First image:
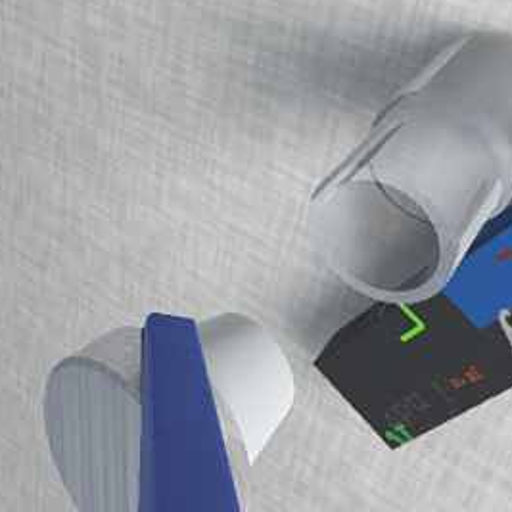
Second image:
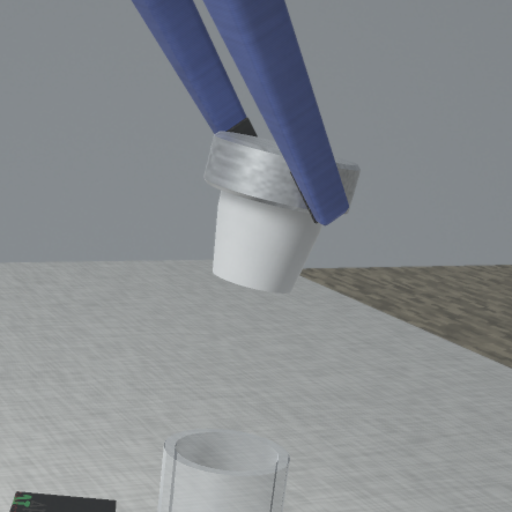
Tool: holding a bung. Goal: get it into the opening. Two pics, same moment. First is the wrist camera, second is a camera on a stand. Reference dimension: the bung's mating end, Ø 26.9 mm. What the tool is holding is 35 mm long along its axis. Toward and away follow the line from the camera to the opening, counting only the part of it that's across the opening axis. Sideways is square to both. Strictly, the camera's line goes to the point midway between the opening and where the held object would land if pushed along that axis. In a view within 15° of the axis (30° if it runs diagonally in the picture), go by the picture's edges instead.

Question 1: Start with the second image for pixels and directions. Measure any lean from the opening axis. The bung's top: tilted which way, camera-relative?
Away from the camera.
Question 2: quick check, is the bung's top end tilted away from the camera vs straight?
yes
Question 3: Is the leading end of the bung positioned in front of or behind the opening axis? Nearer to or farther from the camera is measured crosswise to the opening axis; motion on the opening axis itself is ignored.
Behind
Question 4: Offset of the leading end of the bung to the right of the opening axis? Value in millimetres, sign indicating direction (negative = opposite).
+1
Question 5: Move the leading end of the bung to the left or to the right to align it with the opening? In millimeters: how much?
Left, 1 mm
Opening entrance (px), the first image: [377, 236]
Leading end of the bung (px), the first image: [247, 365]
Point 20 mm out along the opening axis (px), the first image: [339, 284]
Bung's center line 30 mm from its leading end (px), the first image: [134, 454]
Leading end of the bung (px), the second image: [252, 280]
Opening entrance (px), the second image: [226, 451]
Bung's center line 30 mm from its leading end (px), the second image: [282, 166]
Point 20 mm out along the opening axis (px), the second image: [235, 379]
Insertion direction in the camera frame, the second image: [-0.07, 0.95, 0.32]
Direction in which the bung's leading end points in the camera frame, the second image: [-0.22, 0.93, 0.30]
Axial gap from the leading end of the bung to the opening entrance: 44 mm
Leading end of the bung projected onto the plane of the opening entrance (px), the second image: [233, 439]
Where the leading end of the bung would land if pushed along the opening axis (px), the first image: [345, 248]
